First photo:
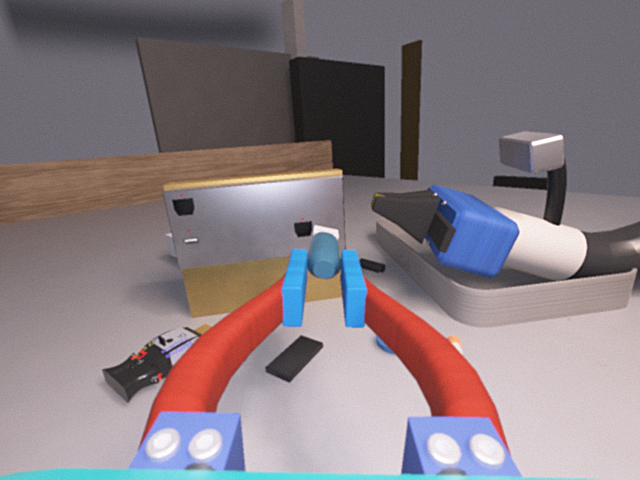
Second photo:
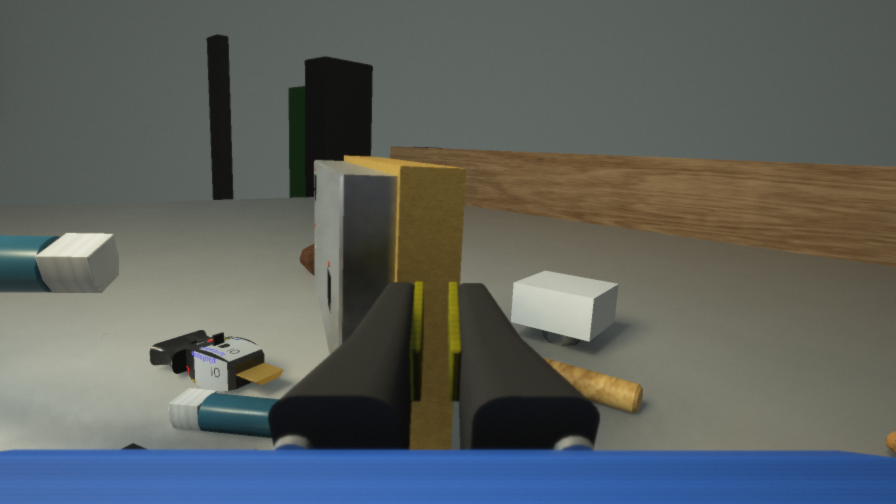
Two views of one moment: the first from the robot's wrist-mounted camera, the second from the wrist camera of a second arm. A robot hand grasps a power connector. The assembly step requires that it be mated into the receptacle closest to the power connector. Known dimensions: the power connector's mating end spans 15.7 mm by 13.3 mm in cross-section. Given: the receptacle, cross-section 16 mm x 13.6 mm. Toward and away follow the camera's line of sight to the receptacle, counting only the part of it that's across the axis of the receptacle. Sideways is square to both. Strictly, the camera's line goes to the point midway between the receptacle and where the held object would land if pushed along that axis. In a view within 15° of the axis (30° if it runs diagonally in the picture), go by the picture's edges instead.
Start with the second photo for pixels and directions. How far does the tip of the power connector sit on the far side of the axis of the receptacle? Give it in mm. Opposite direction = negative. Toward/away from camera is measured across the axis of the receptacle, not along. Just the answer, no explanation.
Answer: -9.7

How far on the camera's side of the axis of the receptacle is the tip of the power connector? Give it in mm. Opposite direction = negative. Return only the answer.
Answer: 9.7

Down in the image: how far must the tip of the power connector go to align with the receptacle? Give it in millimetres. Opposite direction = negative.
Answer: 10.1

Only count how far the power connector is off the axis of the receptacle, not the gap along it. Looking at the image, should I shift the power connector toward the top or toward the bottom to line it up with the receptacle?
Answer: Shift it toward the bottom of the image.

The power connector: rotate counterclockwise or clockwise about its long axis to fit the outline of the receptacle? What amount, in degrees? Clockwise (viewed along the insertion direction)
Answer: 15° counterclockwise

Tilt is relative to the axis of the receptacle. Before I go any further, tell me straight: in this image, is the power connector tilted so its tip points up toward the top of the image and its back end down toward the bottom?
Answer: No

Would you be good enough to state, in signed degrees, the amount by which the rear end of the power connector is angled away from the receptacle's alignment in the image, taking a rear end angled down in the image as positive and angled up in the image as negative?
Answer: -2°

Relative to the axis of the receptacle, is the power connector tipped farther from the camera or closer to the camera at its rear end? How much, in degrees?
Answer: 10° farther

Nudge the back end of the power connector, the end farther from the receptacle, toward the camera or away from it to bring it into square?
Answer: Toward the camera
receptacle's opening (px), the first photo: (303, 229)
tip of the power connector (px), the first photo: (324, 236)
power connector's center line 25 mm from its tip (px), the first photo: (324, 249)
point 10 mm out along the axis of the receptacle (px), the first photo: (304, 232)
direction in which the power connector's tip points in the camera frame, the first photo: [0.01, -0.32, 0.95]
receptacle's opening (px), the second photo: (329, 290)
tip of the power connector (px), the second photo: (106, 264)
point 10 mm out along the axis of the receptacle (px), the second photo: (300, 291)
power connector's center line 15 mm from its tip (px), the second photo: (52, 264)
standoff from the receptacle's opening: 66.4 mm
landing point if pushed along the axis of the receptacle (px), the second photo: (330, 261)
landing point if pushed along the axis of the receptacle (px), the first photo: (310, 215)

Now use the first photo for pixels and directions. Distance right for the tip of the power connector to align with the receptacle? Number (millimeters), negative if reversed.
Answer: -11.1

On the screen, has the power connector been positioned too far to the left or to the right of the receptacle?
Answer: It has been positioned too far to the right.
